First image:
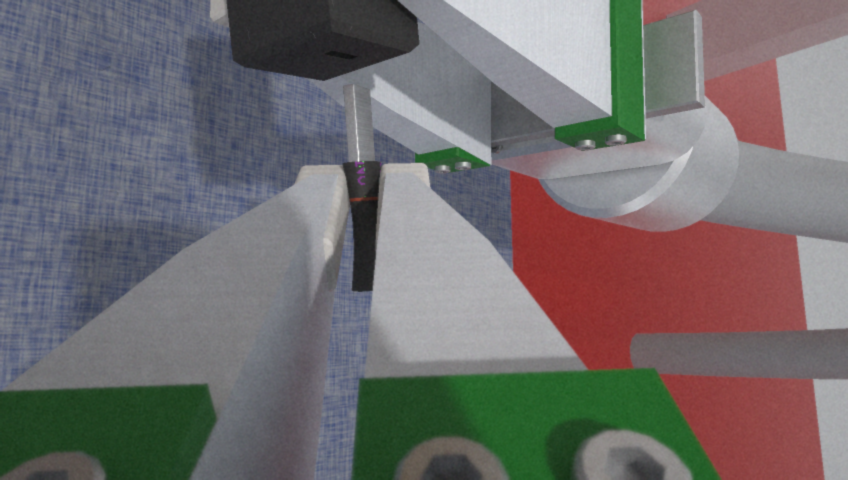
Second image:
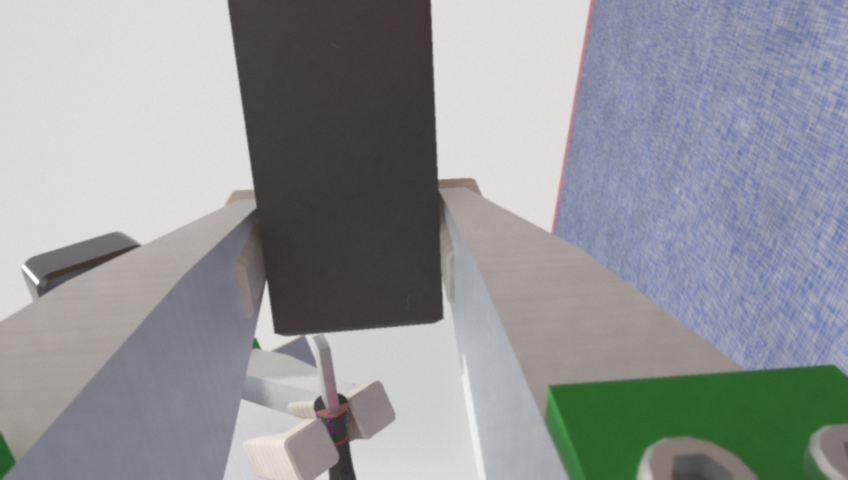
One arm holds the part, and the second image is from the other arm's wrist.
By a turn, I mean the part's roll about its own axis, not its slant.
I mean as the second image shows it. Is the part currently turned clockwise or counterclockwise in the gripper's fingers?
Clockwise

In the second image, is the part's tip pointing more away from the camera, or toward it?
Toward
